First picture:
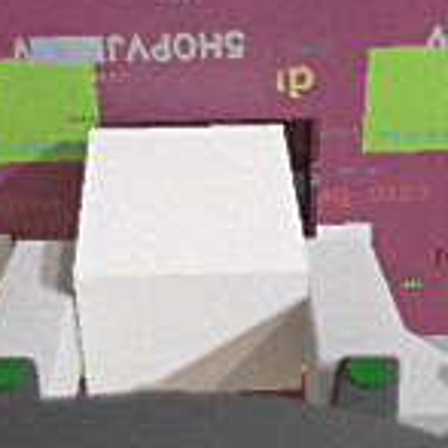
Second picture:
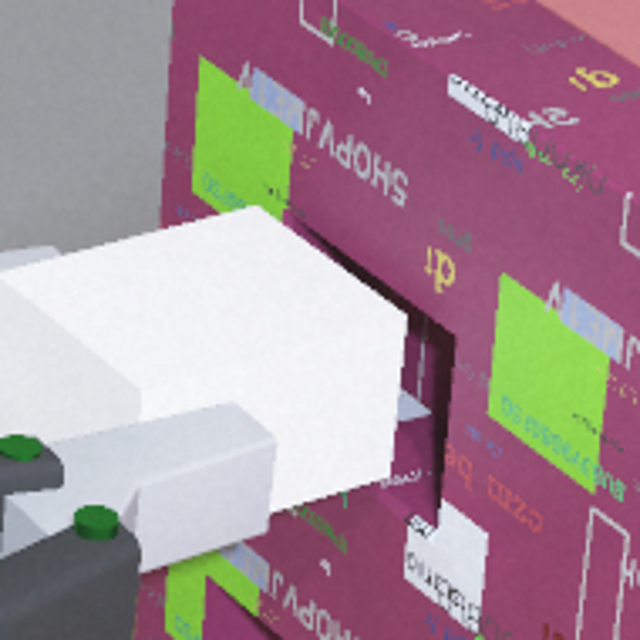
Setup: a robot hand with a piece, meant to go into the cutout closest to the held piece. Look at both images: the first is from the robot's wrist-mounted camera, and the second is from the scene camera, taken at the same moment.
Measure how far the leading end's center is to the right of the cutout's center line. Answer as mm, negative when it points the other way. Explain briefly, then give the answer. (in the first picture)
Leading end at (188, 185), cutout at (210, 193)
Gap along the axis ≈ 2.9 mm
Pushed straight in, it lands at (188, 174)
Its miss has a component of 22.1 px to the left
Scale that way ≈ 6.4 px/mm
Offset = 22.1 / 6.4 = 3.5 mm
Answer: -3.5

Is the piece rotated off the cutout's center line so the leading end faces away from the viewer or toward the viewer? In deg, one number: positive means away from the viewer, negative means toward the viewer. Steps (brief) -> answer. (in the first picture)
If it were straight, the piece would be seen about 33° from end-on
It's seen about 33° from end-on
Its tail end leans 33 - 33 = 0°
Answer: 0

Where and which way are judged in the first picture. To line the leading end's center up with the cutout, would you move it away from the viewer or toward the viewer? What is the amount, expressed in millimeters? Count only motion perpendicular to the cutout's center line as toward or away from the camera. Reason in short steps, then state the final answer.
The first picture: leading end at (188, 185), cutout at (210, 193)
The second picture: leading end at (322, 340), cutout at (358, 375)
Let g be the gap along the axis, d the offset away from the first picture's camera, and s the offset to the right in the first picture
s ≈ -3.5 mm
In the first picture it looks -1.2 mm out along the axis: 0.56 g + 0.83 d + 0.02 s = -1.2
In the second picture it looks 2.9 mm out along the axis: 0.85 g + 0.32 d - 0.42 s = 2.9
Solving: g = 2.9 mm, d = -3.3 mm
Answer: Away, 3.3 mm
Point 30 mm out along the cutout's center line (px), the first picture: (209, 319)
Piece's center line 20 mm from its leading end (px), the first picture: (191, 266)
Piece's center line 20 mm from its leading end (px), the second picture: (172, 382)
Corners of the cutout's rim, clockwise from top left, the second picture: (286, 218), (450, 340), (432, 535), (272, 408)
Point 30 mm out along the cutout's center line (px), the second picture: (126, 434)
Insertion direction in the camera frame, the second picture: [0.83, -0.23, 0.51]
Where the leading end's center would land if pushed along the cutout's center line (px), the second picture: (344, 334)
